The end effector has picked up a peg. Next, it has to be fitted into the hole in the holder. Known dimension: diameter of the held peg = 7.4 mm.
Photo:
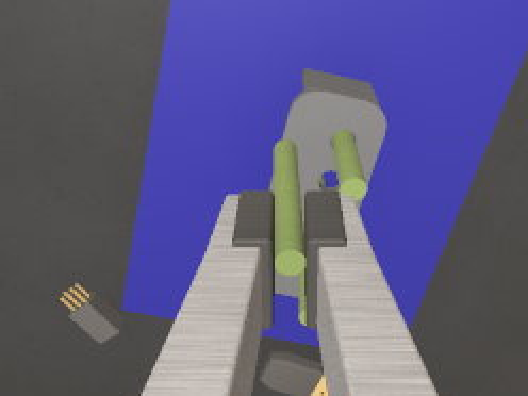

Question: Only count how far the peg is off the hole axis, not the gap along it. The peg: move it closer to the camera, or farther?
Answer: Farther
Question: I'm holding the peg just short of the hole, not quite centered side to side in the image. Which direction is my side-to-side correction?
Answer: Rightward.
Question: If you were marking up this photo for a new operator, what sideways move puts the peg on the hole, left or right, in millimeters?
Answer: Right, 14.1 mm
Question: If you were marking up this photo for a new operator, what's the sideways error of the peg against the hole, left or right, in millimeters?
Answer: Left, 14.1 mm
